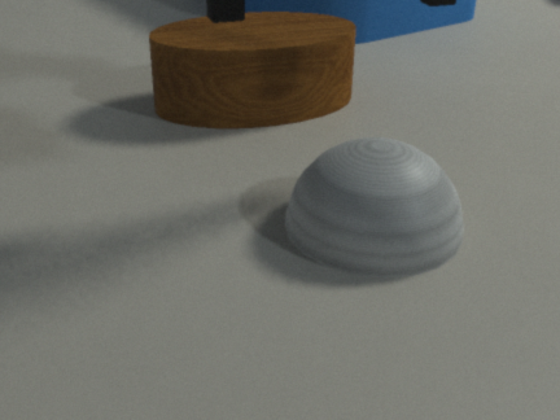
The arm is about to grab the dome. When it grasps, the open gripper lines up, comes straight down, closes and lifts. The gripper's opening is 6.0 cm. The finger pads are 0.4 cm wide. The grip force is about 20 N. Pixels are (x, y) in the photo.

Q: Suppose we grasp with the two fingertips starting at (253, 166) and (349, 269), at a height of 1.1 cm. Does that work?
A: No
